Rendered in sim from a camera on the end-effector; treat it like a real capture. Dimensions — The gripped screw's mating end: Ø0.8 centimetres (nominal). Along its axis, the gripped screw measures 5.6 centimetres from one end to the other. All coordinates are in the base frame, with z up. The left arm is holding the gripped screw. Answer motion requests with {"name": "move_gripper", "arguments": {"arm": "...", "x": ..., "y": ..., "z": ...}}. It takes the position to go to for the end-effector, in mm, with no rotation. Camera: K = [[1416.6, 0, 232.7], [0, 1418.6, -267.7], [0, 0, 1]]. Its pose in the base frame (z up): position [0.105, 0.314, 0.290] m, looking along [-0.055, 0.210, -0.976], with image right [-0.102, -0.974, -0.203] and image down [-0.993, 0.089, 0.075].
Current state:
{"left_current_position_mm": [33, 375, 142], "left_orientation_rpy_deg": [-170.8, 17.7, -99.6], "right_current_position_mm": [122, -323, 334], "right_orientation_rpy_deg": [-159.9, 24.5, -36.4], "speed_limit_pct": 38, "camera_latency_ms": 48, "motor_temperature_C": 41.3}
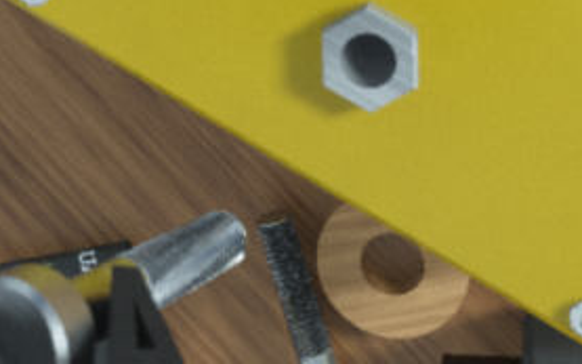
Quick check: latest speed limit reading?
38%
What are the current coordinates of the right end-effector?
[122, -323, 334]
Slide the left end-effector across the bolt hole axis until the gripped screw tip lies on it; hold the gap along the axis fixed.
{"name": "move_gripper", "arguments": {"arm": "left", "x": 45, "y": 358, "z": 142}}
